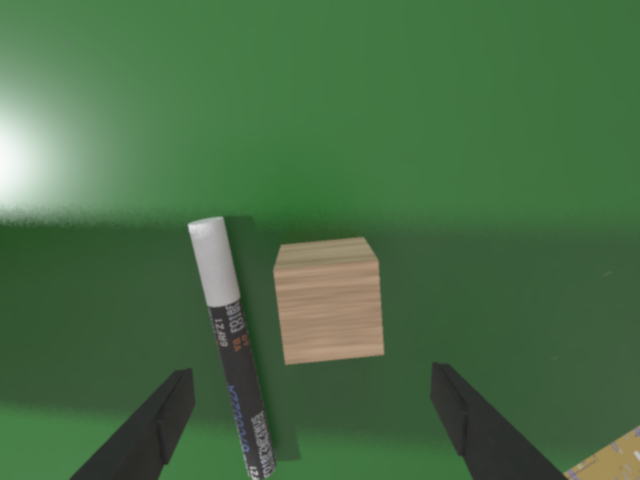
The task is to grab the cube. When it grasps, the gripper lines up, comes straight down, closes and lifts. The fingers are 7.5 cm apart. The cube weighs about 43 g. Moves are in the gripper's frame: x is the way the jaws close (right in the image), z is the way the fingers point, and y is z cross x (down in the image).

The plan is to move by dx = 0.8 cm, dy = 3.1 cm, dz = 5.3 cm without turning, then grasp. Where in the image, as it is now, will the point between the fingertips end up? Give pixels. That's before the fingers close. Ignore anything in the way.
[330, 374]

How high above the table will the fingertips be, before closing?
2.5 cm

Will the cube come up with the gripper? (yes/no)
no

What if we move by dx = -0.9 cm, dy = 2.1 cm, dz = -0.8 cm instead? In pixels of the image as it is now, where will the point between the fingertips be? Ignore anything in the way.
[286, 457]

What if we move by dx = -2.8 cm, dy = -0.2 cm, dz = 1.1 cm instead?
[232, 360]
